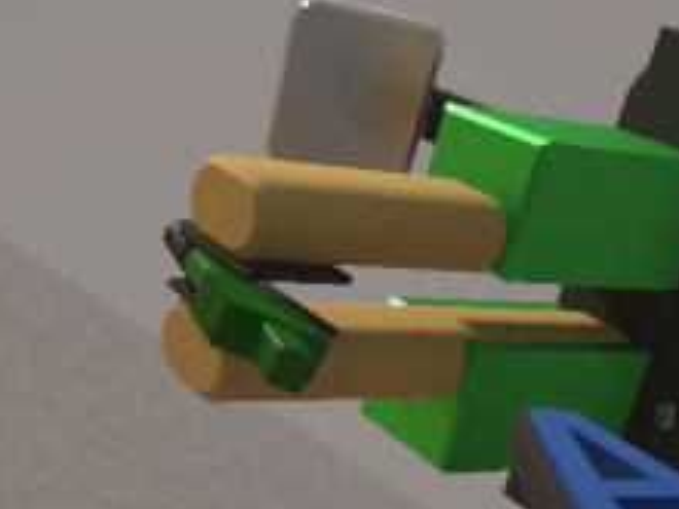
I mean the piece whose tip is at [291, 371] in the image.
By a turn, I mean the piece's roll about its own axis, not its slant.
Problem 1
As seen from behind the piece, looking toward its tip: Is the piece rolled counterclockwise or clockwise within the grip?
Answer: Counterclockwise

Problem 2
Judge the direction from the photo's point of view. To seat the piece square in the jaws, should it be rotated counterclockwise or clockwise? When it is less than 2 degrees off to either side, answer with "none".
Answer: Counterclockwise

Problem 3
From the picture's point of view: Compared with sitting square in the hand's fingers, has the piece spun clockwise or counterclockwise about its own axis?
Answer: Clockwise

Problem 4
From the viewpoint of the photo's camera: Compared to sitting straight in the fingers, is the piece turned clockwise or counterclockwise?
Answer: Clockwise
